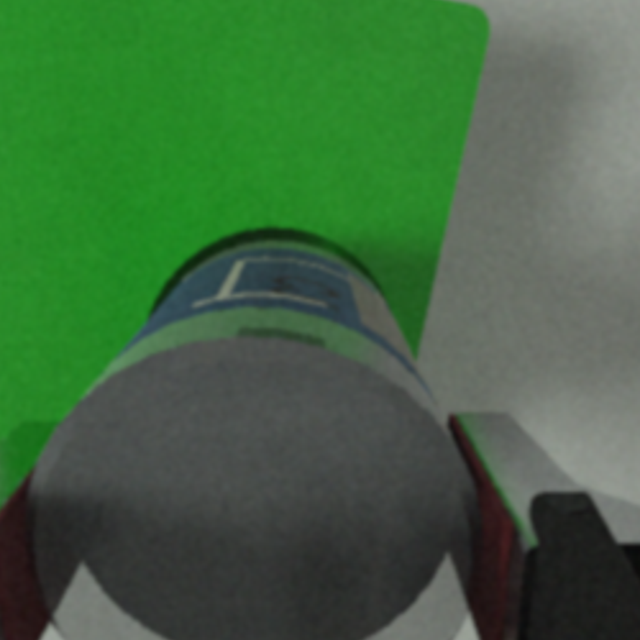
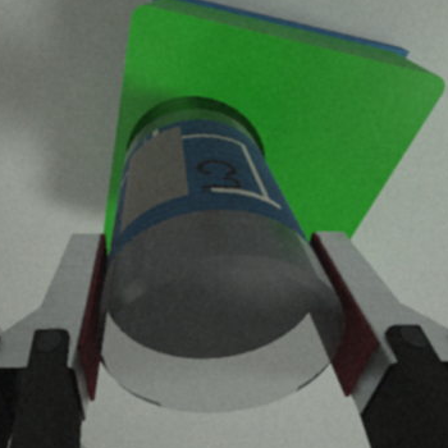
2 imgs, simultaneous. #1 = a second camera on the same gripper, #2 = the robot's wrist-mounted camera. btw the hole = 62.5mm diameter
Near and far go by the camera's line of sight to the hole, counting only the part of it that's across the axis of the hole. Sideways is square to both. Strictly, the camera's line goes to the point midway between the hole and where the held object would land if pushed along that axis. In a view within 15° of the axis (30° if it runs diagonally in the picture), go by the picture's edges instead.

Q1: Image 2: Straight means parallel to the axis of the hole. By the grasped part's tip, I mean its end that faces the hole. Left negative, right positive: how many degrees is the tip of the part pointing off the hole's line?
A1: -11°
